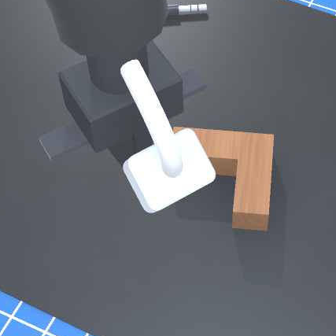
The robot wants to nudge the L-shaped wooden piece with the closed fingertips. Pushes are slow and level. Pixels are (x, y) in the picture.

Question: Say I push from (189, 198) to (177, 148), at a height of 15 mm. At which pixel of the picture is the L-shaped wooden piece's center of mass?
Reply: (233, 167)

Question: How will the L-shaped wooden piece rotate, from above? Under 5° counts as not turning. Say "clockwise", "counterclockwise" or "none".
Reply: clockwise
